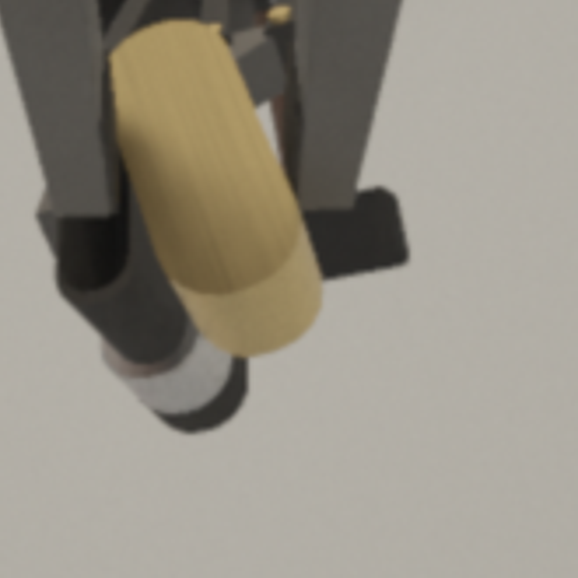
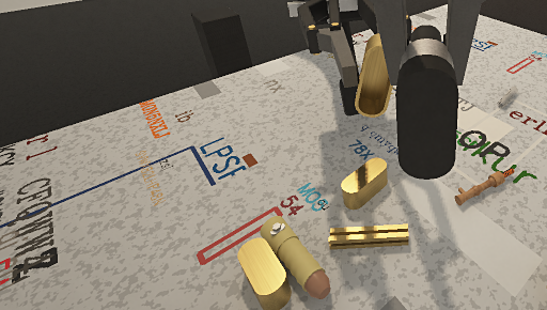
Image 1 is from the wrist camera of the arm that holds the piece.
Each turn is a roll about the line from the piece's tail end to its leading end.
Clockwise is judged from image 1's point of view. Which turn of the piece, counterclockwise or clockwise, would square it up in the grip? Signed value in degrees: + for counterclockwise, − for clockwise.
-16
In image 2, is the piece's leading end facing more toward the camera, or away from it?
toward
